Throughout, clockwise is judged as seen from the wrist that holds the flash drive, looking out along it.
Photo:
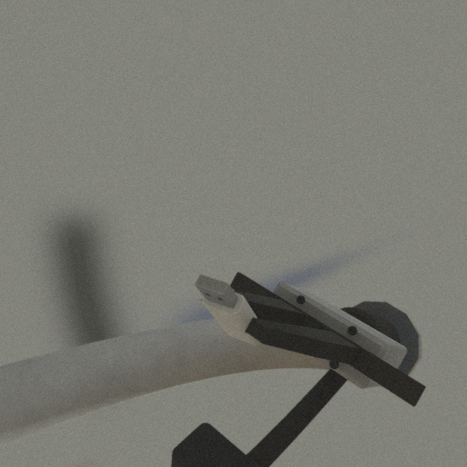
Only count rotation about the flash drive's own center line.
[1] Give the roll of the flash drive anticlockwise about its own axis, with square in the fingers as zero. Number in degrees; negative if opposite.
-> -13

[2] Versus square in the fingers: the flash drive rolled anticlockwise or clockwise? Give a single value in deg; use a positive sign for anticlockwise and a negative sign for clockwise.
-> -13
